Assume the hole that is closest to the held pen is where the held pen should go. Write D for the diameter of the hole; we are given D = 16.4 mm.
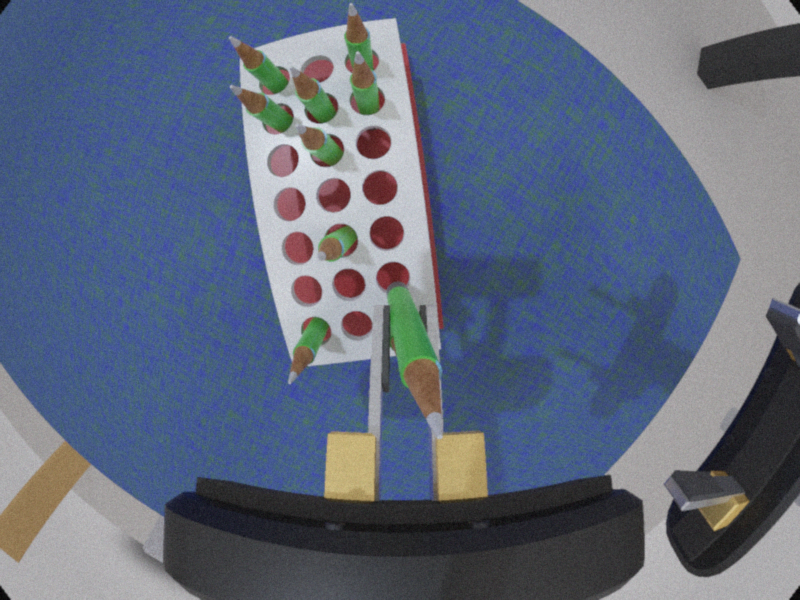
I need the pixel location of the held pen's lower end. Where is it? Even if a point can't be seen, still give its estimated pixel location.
x=397, y=292

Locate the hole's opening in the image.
x=393, y=278

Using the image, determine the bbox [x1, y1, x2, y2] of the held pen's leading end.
[388, 283, 406, 300]

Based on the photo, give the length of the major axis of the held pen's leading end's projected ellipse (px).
18 px

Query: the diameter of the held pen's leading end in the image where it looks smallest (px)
17 px

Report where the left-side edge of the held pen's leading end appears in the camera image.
x=388, y=292

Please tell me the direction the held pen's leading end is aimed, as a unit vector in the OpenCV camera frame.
[-0.09, -0.32, 0.94]

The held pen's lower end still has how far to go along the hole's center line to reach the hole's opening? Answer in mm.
Hard to tell from nearly end-on: about 0 to 14 mm. A look from the side would help.

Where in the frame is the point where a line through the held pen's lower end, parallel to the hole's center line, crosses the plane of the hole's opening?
x=396, y=287

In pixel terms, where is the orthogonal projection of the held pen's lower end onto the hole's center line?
x=393, y=282

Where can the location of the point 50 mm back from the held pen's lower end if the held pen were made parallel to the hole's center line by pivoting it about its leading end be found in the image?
x=402, y=339

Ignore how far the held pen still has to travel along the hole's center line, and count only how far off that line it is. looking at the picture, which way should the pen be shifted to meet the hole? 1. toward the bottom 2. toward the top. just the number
2

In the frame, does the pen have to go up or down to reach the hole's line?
It has to go up in the frame.

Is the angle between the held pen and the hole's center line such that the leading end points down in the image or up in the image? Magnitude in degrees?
Up, 0.6 deg

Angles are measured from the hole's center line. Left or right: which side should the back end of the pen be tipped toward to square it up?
Left

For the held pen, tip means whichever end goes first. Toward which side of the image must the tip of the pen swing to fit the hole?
Right
